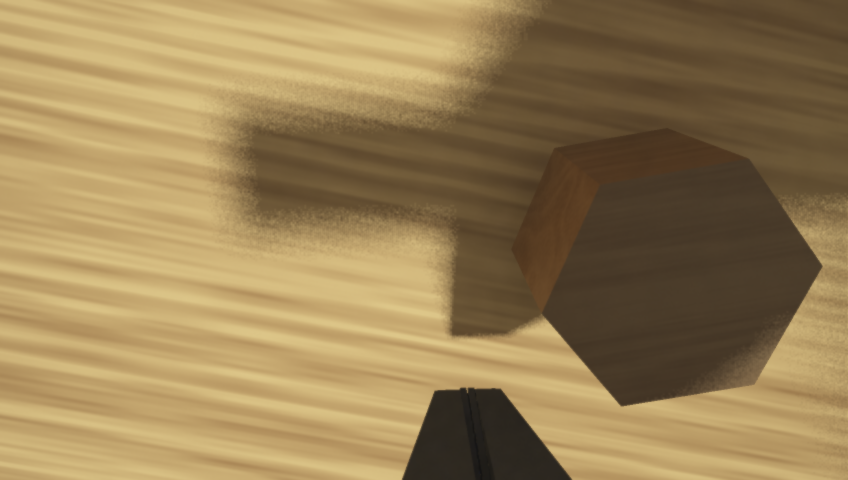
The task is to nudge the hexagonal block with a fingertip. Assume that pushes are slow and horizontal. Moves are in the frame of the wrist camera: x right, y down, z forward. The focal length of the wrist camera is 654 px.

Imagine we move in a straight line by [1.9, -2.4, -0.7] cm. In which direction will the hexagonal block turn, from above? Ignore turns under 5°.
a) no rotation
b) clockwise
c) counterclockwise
b
